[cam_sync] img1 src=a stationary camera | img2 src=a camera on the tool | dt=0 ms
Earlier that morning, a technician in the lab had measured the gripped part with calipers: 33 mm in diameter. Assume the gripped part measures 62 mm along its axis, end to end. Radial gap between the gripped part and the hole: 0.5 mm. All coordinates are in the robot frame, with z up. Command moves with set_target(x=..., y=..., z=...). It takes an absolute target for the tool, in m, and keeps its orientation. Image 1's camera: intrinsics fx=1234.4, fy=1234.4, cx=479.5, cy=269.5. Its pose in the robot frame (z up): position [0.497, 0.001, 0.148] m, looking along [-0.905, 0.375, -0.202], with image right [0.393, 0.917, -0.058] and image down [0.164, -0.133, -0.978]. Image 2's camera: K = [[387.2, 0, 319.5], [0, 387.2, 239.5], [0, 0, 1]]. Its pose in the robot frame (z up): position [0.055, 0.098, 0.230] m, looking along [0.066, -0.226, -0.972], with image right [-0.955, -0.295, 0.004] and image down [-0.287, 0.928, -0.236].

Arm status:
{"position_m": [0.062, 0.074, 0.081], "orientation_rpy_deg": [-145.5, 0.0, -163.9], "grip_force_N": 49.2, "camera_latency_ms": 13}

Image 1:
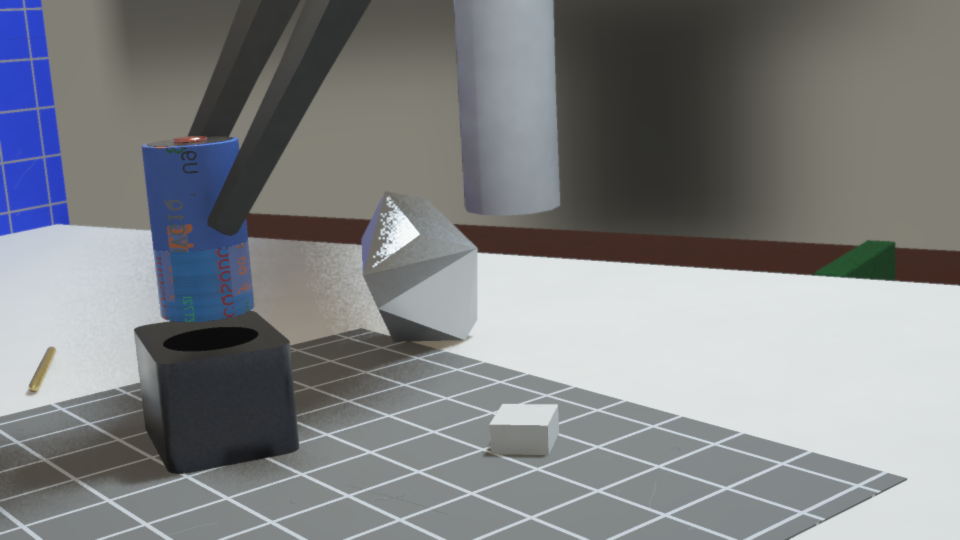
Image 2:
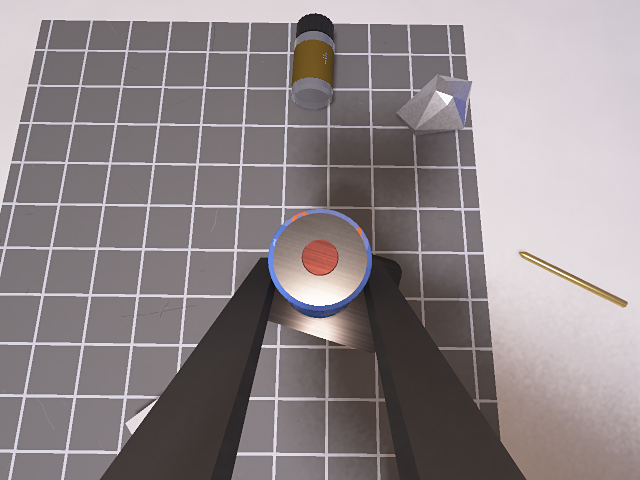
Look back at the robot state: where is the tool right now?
[0.062, 0.074, 0.081]

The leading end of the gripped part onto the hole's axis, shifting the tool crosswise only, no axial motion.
set_target(x=0.062, y=0.074, z=0.081)
